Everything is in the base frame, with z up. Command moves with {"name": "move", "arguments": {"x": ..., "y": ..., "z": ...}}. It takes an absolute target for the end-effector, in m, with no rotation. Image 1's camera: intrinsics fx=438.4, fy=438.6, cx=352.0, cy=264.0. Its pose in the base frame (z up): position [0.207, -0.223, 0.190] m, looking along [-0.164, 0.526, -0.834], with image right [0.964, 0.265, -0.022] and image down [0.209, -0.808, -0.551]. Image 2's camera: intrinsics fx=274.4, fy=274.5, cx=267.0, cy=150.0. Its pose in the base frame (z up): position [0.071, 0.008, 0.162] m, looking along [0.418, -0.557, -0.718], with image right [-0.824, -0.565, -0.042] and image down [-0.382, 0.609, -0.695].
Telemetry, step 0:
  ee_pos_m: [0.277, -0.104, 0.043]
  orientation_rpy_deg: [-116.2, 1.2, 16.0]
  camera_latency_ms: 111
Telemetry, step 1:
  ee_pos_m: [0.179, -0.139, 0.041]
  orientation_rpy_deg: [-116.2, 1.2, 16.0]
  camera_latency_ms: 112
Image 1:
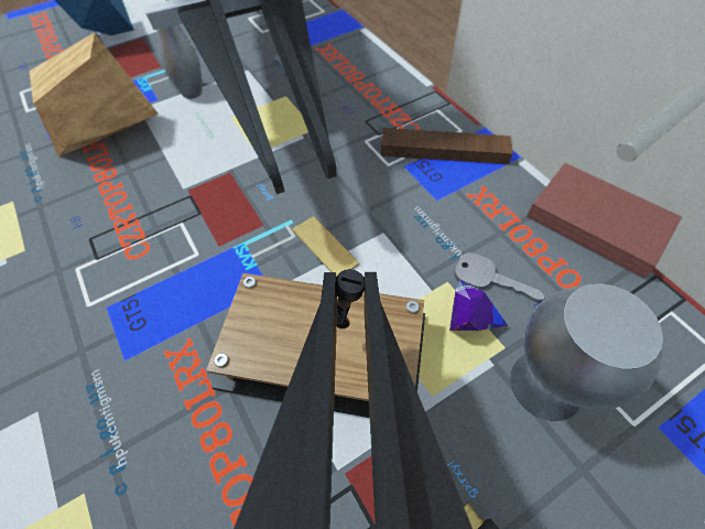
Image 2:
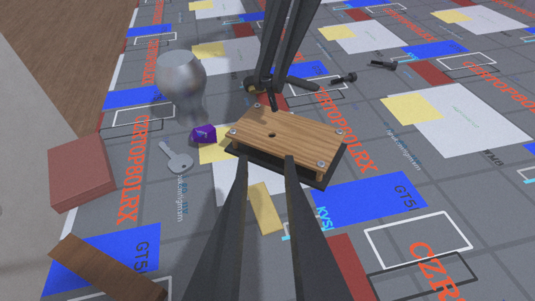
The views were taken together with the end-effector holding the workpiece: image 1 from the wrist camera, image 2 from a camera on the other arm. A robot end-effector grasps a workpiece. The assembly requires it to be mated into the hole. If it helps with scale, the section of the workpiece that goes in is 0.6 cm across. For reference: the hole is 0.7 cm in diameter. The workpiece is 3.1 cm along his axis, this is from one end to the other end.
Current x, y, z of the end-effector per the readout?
[0.179, -0.139, 0.041]

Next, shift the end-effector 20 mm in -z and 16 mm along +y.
{"name": "move", "arguments": {"x": 0.179, "y": -0.123, "z": 0.021}}

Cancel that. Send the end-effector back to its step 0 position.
{"name": "move", "arguments": {"x": 0.277, "y": -0.104, "z": 0.043}}
